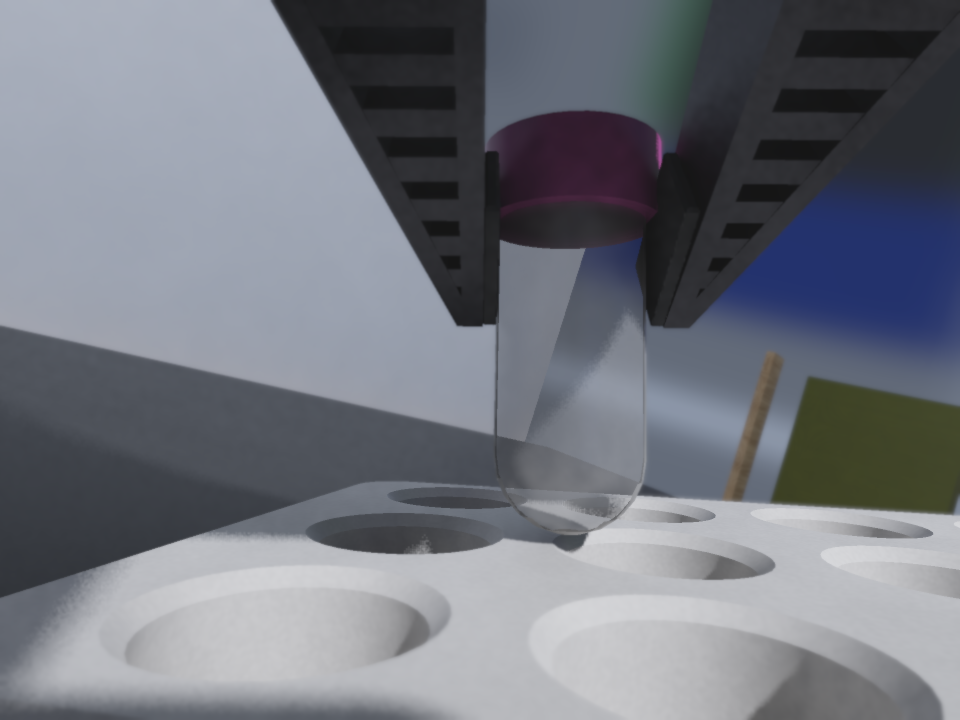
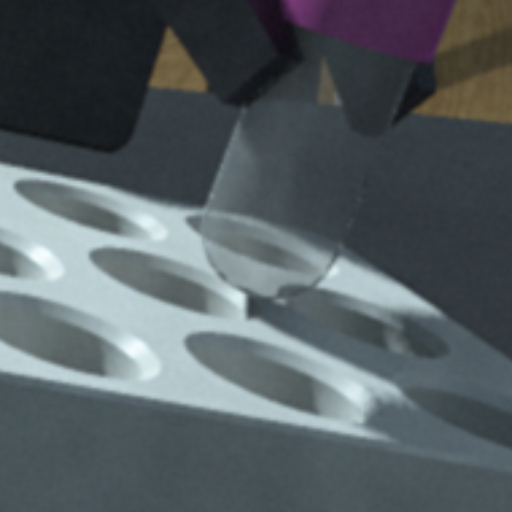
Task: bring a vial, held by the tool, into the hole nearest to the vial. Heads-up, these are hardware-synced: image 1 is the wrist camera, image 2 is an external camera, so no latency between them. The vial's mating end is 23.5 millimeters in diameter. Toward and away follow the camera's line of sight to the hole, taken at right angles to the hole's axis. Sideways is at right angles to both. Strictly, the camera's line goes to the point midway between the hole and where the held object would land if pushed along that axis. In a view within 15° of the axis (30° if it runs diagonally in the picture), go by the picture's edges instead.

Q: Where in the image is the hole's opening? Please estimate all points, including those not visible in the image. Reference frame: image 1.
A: (658, 549)

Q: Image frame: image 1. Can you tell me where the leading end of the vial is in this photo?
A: (567, 531)

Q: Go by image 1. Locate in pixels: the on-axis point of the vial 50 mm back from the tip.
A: (570, 215)

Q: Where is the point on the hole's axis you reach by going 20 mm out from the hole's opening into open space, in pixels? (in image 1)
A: (660, 413)

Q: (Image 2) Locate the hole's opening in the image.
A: (174, 282)

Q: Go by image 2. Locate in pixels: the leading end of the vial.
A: (247, 292)

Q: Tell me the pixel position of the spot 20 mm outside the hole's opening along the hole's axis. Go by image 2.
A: (212, 177)

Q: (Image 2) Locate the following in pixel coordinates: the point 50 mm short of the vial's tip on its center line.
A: (351, 25)

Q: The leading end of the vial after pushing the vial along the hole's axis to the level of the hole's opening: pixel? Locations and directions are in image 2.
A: (245, 298)

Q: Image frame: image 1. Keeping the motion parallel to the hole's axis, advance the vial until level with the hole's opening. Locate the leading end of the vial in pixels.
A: (567, 540)

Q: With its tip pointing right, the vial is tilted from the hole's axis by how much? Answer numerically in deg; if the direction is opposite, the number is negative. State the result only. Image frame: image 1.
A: 1

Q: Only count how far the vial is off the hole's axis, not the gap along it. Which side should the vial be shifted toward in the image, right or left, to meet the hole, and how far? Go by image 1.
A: Right, 13 mm

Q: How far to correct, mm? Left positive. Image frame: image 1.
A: -13 mm

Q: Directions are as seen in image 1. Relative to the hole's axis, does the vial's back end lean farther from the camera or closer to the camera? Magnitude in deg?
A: 0 degrees
